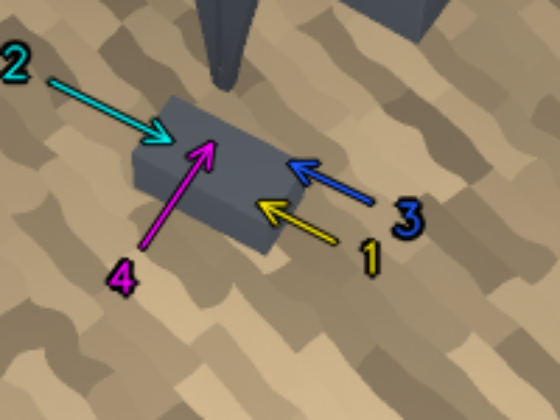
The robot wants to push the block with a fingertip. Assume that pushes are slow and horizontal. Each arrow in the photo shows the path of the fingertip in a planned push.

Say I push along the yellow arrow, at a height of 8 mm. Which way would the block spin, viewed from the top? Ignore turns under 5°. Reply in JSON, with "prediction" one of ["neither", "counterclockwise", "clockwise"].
{"prediction": "neither"}
